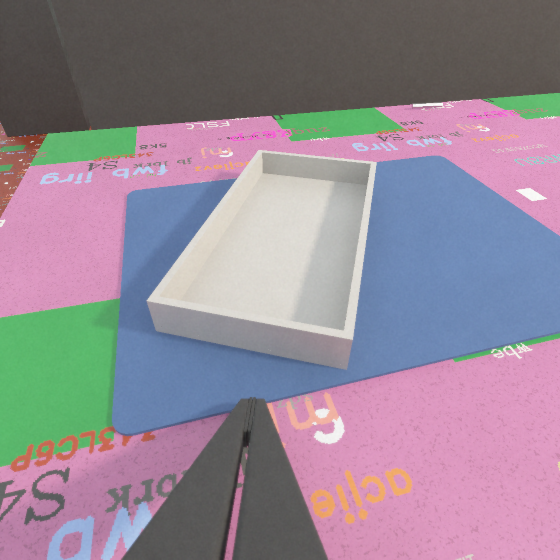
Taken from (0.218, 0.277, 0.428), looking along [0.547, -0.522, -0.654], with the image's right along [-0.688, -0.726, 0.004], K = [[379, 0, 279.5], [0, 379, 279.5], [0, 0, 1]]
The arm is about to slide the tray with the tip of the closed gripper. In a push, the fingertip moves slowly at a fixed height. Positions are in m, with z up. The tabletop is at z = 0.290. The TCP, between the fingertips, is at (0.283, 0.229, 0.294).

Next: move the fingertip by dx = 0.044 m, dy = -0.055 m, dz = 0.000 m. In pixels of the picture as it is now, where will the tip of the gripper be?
(278, 285)

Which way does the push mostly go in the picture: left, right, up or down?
up

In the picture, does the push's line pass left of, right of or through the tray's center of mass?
Through it

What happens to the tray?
It slides along with almost no turn.

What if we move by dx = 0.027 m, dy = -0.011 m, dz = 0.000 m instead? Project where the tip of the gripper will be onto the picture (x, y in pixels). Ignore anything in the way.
(231, 349)
